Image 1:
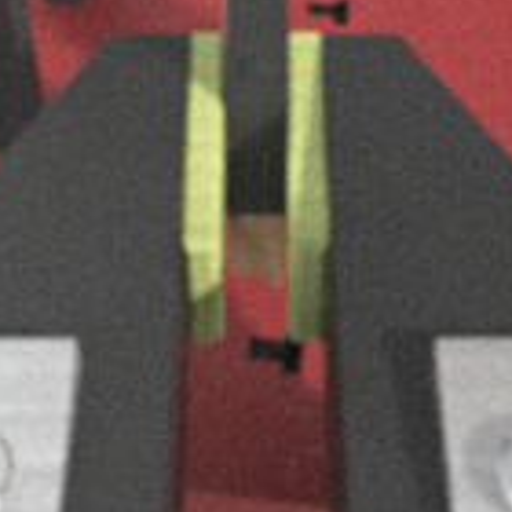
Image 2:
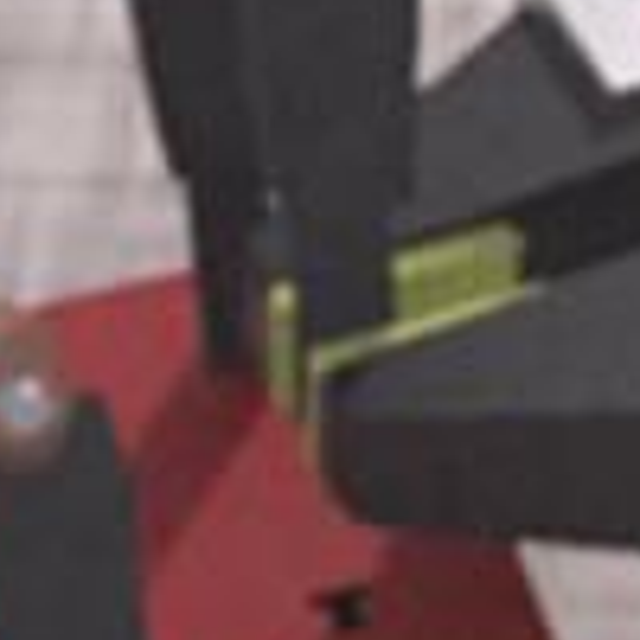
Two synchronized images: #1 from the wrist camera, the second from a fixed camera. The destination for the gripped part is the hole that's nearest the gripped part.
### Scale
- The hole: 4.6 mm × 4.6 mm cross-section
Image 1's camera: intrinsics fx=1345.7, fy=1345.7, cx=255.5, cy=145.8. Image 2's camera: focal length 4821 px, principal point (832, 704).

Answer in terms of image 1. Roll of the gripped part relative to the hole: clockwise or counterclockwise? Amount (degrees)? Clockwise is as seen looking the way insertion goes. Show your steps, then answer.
Across its lower end, its midline runs from (229, 266) to (282, 265)
Matched to the hole, that would run from (229, 262) to (282, 268)
So it's rolled about 9° counterclockwise
Final answer: 9° counterclockwise
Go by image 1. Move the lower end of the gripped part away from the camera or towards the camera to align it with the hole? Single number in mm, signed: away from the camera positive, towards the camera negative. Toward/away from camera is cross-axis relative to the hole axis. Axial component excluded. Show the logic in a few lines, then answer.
Image 1: lower end at (255, 265), hole at (275, 350)
Image 2: lower end at (356, 512), hole at (343, 610)
Let g be the gap along the axis, d the offset away from image 1's camera, and s the offset to the right in image 1
s ≈ -1.7 mm
In image 1 it looks 6.3 mm out along the axis: 0.62 g + 0.79 d + 0.01 s = 6.3
In image 2 it looks 6.9 mm out along the axis: 0.66 g - 0.21 d + 0.72 s = 6.9
Solving: g = 11.9 mm, d = -1.3 mm
Final answer: 1.3
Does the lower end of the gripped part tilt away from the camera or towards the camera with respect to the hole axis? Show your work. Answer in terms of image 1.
If it were straight, the gripped part would be seen about 42° from end-on
It's seen about 39° from end-on
Its back end leans 42 - 39 = 3° towards the camera, so its lower end points away from the camera
Final answer: Away
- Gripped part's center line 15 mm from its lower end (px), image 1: (256, 125)
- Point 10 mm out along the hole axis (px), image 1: (278, 270)
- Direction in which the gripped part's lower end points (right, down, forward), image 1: [0.00, 0.70, 0.72]
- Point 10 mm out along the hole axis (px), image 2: (332, 520)
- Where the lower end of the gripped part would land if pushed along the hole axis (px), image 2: (368, 620)
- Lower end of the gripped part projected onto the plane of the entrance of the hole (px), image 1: (254, 362)
